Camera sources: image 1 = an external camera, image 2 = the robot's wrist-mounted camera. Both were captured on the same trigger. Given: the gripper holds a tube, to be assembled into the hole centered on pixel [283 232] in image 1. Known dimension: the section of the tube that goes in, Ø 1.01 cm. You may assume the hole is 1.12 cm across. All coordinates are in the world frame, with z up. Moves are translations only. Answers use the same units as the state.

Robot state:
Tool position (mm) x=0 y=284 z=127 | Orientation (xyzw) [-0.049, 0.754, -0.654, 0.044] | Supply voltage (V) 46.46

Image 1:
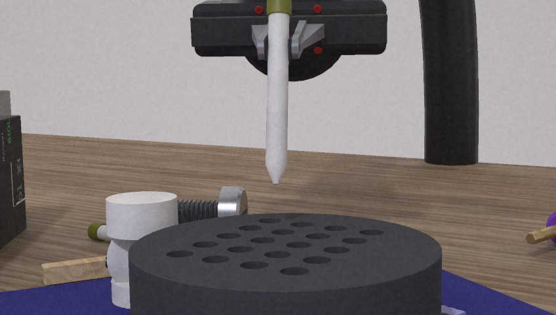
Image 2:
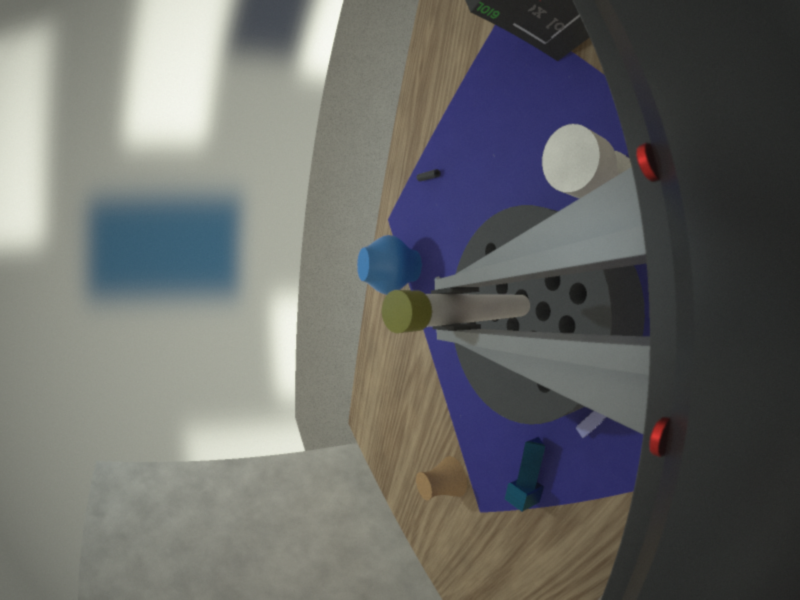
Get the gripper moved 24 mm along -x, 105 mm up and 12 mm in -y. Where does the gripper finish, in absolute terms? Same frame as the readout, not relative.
x=-24 y=272 z=232
